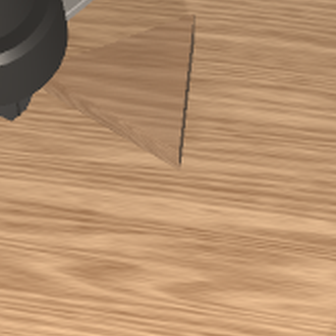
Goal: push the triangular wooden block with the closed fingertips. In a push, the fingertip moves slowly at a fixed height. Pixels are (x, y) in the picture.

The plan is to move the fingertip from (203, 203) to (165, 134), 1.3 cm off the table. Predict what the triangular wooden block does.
It slides along with almost no turn.
